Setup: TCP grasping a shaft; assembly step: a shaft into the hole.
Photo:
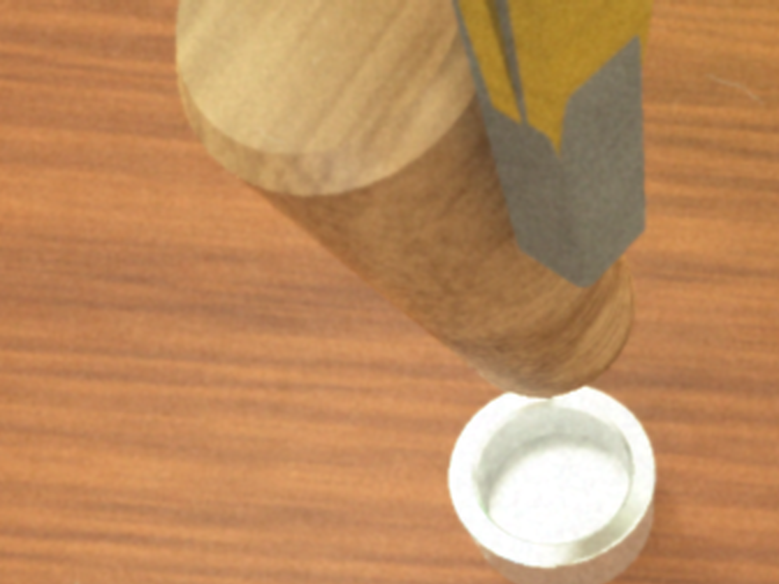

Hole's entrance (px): (552, 469)
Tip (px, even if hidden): (549, 314)
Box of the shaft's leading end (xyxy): [476, 240, 626, 390]
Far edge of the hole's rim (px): (538, 404)
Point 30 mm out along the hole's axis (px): (531, 388)
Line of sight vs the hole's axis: 28°
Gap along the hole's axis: 0.042 m
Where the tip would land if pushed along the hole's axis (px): (574, 446)
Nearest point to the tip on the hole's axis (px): (518, 343)
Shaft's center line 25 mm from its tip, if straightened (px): (523, 176)

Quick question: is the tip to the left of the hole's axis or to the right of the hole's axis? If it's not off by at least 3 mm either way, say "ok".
Right

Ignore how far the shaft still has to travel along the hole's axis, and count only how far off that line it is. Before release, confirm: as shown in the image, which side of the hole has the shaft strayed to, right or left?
Right

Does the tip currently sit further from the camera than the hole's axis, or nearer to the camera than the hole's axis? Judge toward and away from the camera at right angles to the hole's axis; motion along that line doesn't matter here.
Further

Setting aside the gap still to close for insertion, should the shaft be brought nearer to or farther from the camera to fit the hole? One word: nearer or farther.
nearer

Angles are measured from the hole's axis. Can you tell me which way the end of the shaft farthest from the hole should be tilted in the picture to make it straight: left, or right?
Right

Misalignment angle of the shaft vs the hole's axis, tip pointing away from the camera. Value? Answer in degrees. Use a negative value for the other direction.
12
